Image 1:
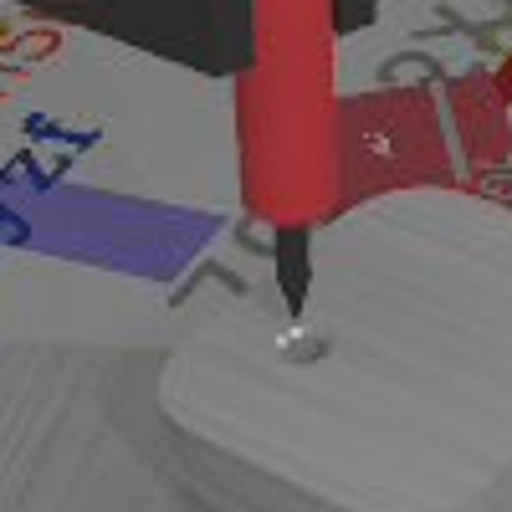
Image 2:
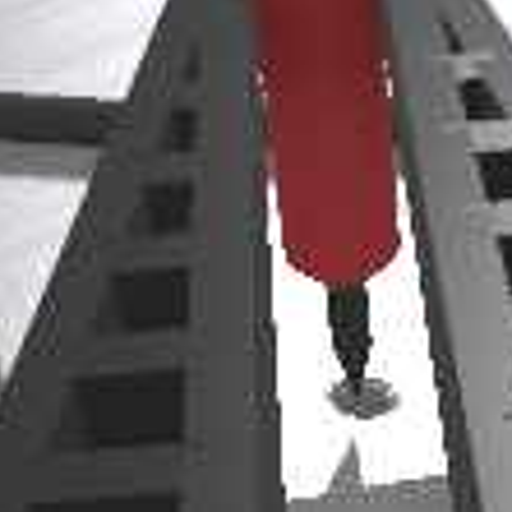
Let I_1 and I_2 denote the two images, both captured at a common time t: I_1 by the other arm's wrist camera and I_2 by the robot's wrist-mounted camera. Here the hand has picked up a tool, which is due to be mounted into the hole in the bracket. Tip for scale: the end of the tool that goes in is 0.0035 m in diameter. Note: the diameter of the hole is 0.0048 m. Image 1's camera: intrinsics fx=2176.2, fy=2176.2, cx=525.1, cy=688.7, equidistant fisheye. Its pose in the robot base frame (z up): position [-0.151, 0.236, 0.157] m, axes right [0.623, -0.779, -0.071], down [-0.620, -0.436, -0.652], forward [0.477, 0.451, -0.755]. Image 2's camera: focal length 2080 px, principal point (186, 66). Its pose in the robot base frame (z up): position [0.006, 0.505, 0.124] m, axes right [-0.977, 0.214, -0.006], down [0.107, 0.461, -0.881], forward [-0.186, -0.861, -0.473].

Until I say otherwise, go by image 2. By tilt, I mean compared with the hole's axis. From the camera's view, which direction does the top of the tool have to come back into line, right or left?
Right

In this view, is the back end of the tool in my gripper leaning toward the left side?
Yes

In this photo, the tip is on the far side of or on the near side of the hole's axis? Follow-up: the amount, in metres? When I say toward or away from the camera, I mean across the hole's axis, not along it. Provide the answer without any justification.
0.0021 m to the near side

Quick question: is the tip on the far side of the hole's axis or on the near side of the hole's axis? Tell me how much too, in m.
0.0021 m to the near side
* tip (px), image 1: (296, 319)
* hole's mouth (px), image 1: (303, 345)
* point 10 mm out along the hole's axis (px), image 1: (289, 268)
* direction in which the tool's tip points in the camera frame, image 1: [-0.02, 0.71, 0.71]
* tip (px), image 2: (357, 394)
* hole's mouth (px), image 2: (363, 396)
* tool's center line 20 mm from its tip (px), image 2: (336, 193)
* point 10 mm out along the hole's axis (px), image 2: (368, 299)
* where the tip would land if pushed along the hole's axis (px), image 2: (356, 411)
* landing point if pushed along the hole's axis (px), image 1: (298, 332)

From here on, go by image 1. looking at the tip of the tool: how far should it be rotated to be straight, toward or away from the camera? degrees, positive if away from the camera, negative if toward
+3°

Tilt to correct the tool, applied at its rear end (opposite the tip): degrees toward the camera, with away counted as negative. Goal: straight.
3°
